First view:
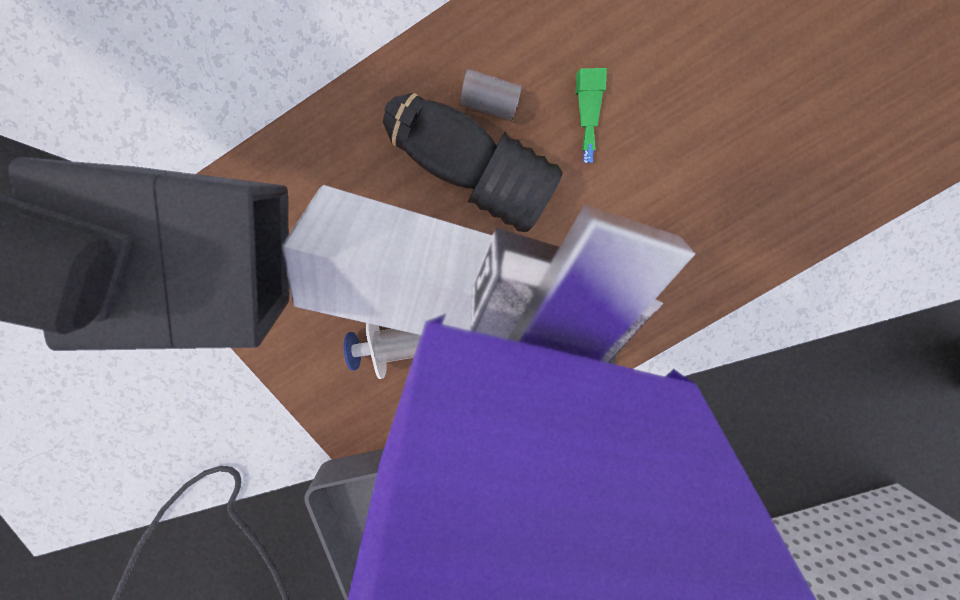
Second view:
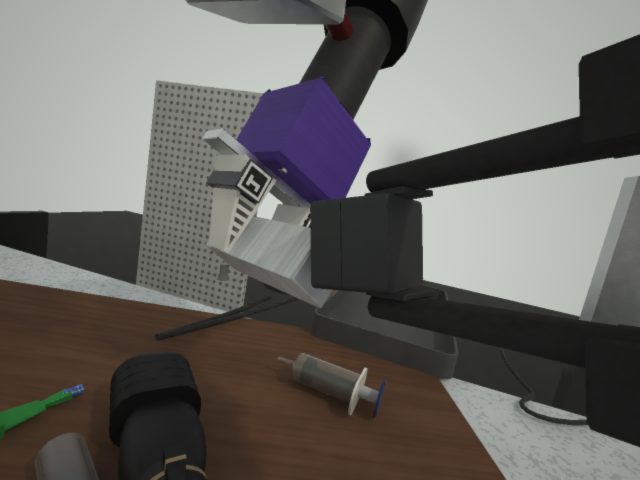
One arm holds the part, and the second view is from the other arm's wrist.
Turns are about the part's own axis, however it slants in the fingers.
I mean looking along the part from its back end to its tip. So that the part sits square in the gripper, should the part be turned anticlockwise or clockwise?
clockwise
